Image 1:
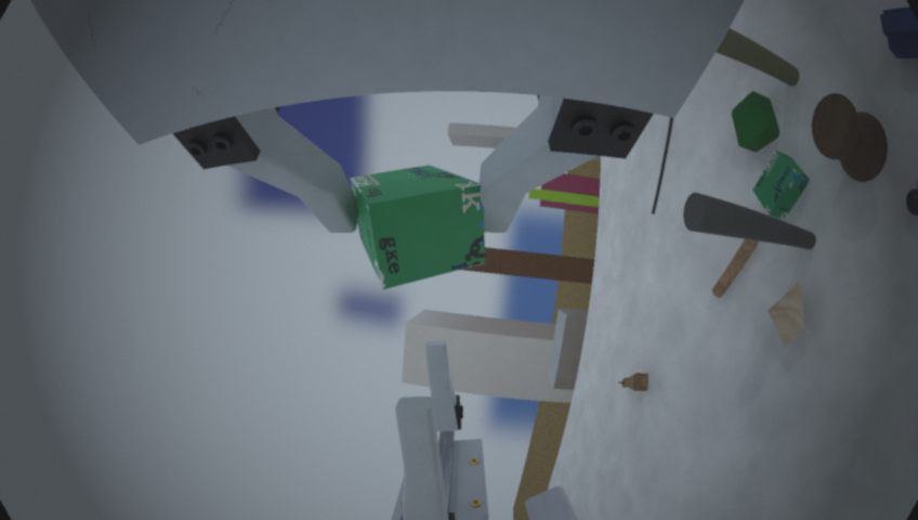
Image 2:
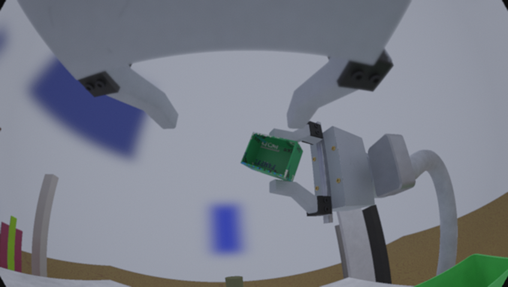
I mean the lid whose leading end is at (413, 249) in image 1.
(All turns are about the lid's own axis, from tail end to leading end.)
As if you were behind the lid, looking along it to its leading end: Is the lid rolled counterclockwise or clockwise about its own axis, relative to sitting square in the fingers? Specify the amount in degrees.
Counterclockwise, 24°
